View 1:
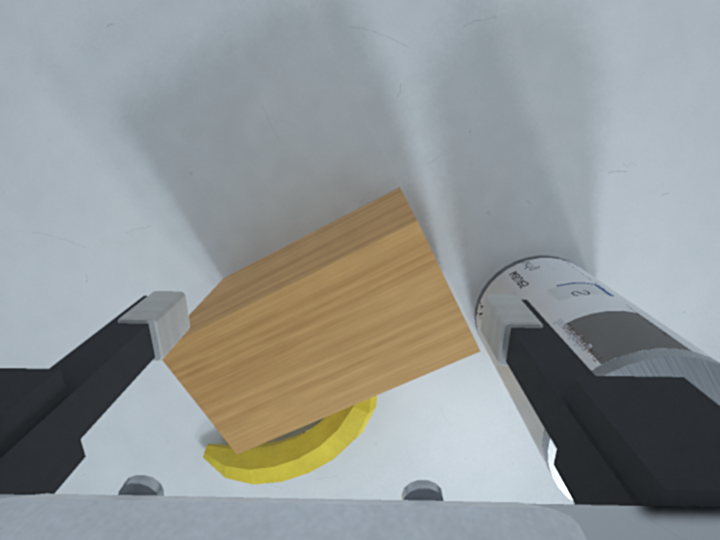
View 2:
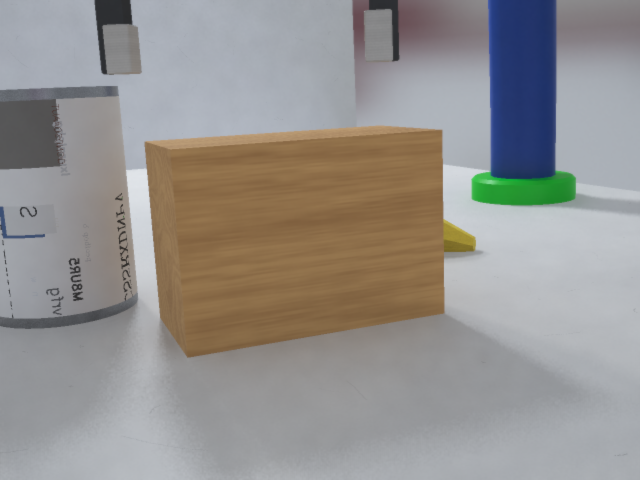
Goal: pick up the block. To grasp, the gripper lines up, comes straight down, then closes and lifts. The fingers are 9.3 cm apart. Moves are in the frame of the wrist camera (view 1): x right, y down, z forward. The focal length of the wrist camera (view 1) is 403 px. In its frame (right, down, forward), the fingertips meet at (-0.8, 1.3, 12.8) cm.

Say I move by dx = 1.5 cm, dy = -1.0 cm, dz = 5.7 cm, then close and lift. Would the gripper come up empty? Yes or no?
Yes

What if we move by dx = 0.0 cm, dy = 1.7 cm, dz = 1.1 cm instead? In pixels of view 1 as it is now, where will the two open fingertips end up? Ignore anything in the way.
(202, 356) and (472, 360)

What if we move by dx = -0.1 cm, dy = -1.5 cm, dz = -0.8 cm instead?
(174, 261) and (487, 264)

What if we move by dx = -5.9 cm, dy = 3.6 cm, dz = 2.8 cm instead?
(66, 396) and (306, 400)

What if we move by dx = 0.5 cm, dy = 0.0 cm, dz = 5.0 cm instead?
(248, 299) and (460, 301)

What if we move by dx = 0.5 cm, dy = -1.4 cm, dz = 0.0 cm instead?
(203, 267) and (497, 269)

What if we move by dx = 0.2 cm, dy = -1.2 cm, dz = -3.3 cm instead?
(136, 273) and (533, 277)

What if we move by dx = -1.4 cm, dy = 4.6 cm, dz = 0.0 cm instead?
(143, 454) and (436, 458)
